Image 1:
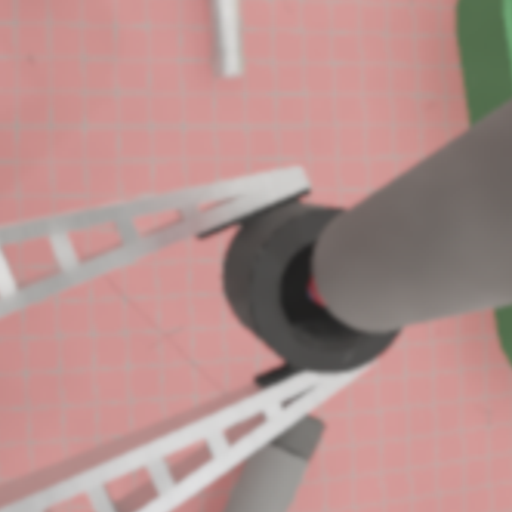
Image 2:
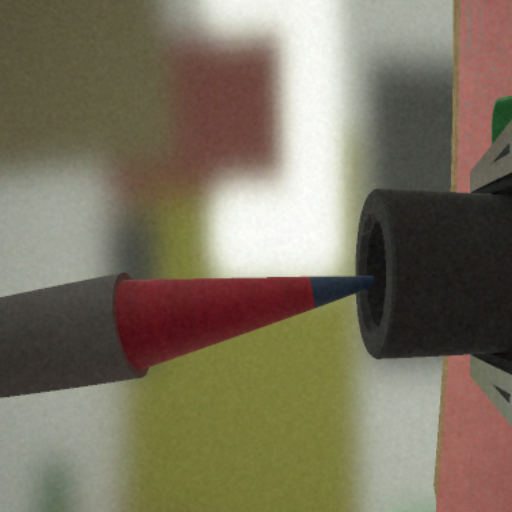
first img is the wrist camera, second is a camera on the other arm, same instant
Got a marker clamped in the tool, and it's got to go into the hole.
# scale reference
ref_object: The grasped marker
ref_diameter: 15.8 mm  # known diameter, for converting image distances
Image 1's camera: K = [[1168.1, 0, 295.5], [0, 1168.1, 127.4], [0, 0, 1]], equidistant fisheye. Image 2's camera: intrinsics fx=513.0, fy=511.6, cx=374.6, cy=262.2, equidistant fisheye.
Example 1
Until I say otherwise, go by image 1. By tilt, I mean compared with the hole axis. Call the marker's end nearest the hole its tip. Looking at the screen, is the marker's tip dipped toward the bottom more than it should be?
Yes
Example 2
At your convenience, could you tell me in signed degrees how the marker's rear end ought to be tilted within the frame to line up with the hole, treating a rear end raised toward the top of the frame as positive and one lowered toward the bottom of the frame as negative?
-11°
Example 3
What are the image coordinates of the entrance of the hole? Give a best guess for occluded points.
[332, 291]
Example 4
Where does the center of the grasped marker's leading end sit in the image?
[313, 293]
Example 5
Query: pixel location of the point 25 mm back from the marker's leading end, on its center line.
[353, 276]
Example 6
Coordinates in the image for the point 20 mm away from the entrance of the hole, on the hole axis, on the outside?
[367, 307]
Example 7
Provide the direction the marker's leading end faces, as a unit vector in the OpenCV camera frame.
[-0.20, 0.22, 0.95]
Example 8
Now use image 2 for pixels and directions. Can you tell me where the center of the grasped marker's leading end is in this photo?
[373, 281]
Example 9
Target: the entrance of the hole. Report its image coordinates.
[370, 273]
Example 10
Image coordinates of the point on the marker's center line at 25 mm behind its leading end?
[205, 312]
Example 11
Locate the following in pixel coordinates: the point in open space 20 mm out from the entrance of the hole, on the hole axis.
[237, 273]
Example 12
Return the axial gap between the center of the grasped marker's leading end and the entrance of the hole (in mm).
0.3
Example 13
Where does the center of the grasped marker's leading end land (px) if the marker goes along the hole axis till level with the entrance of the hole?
[375, 281]
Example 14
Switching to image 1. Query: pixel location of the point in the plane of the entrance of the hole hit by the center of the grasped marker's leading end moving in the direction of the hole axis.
[312, 293]
